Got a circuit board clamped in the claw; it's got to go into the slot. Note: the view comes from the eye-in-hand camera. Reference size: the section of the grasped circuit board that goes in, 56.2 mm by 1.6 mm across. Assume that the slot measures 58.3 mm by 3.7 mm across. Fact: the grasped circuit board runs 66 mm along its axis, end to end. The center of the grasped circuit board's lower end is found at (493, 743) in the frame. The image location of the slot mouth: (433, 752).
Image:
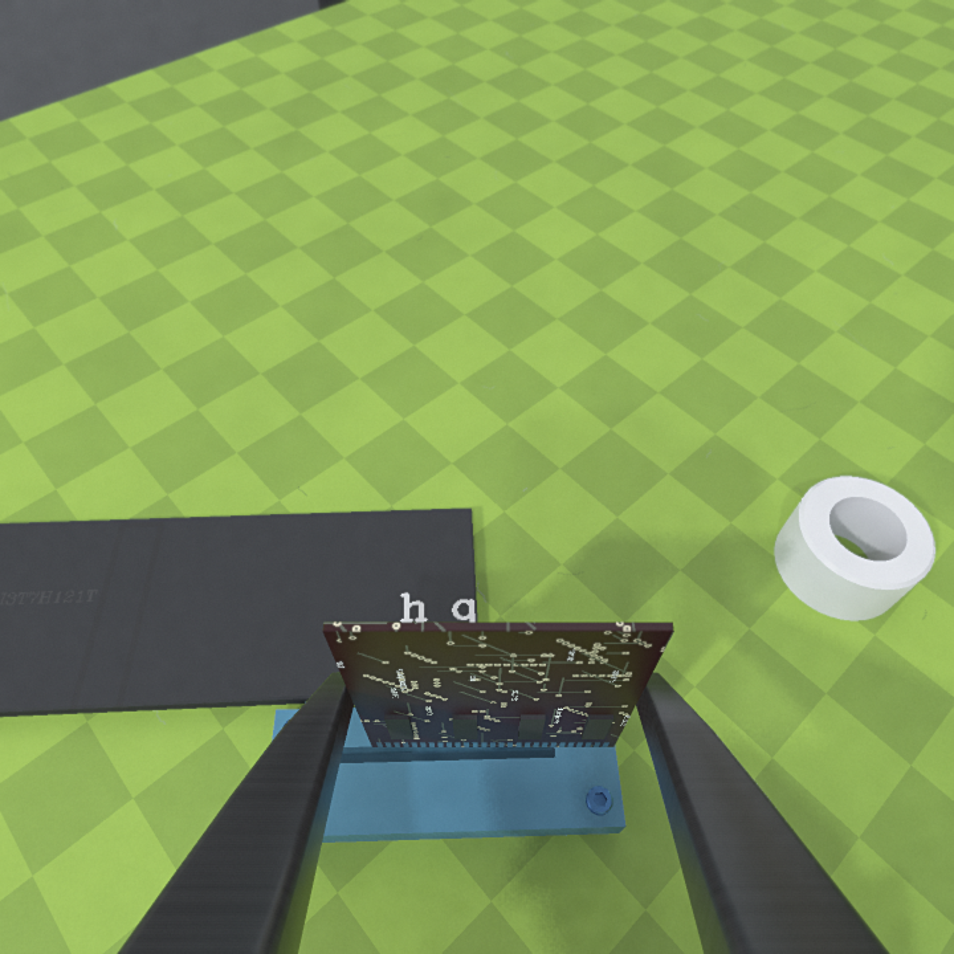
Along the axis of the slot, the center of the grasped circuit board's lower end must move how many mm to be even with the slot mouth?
Can't tell exactly when looking along the axis: about 1 to 21 mm. A look from the side would settle it.
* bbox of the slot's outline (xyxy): [309, 741, 555, 764]
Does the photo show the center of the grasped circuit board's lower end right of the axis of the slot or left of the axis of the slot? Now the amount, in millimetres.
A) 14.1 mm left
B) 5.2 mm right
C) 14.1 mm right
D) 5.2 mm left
C
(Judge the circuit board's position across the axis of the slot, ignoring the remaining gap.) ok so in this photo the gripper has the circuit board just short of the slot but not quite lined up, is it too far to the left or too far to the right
too far to the right
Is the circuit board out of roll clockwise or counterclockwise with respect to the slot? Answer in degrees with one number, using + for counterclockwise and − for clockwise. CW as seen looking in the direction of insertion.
-1.8
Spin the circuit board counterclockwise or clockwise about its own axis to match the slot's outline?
counterclockwise
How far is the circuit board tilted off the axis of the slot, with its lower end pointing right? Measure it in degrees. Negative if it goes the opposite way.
1.1
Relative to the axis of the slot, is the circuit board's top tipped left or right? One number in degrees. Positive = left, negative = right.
1.1
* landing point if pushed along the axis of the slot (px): (492, 750)
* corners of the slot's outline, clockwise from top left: (311, 748), (554, 741), (555, 757), (309, 764)
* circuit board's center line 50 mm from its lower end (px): (496, 663)
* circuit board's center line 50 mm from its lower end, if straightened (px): (501, 665)
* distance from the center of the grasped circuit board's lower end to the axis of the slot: 14.1 mm
